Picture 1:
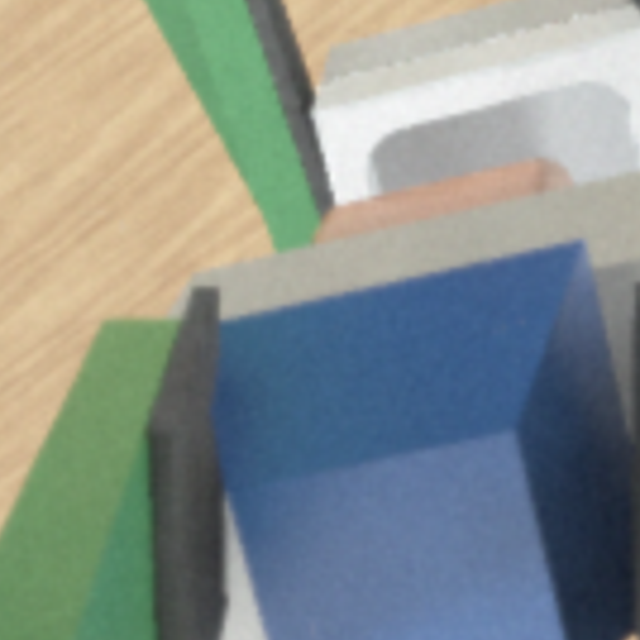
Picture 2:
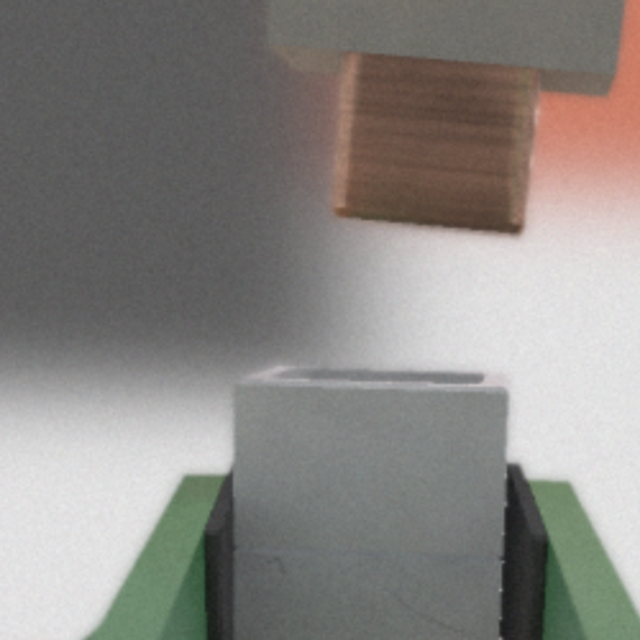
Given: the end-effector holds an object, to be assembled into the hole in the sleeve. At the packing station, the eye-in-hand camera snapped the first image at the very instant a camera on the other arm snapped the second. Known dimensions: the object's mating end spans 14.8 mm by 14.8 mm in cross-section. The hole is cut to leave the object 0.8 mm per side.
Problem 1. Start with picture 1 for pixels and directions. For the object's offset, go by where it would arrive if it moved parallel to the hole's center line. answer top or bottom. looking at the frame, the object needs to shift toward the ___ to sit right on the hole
top

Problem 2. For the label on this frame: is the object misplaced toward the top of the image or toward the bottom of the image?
Bottom

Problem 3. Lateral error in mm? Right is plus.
-3.2 mm

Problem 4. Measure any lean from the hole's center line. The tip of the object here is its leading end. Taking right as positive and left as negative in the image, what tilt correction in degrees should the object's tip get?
-4°

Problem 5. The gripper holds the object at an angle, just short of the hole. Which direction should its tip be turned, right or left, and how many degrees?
Left, 4 degrees

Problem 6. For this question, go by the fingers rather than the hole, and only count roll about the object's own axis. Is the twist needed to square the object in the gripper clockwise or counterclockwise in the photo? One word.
clockwise
